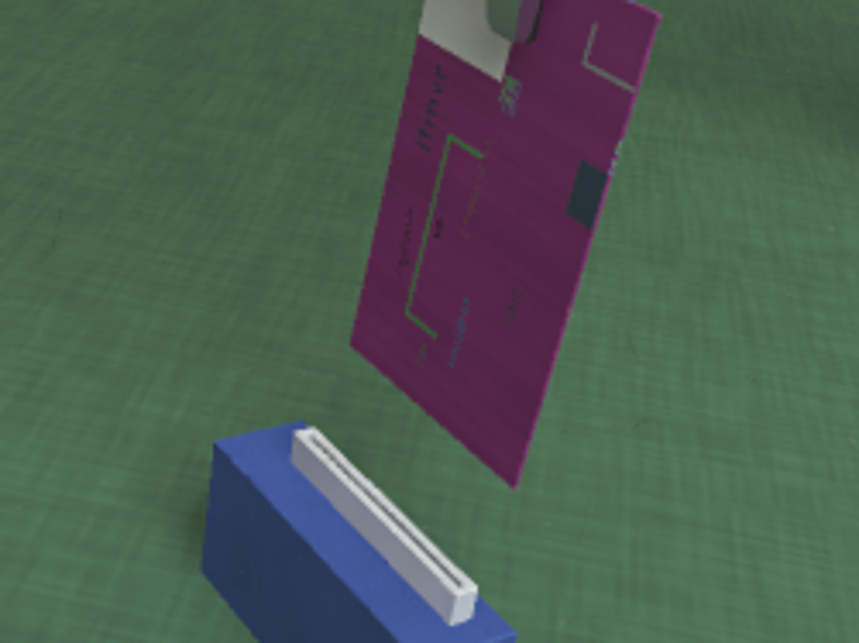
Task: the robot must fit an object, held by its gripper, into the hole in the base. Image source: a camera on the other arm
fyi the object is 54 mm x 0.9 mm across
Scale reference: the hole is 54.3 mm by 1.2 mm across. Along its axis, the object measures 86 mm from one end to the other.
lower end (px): [427, 413]
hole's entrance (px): [380, 504]
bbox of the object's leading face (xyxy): [352, 348, 511, 486]
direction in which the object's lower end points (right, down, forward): [-0.19, 0.84, 0.51]
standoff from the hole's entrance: 22.2 mm
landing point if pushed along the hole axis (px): [409, 506]
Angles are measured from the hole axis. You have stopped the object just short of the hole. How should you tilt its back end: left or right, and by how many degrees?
Left, 3.0°
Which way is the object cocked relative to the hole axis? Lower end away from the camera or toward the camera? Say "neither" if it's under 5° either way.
neither
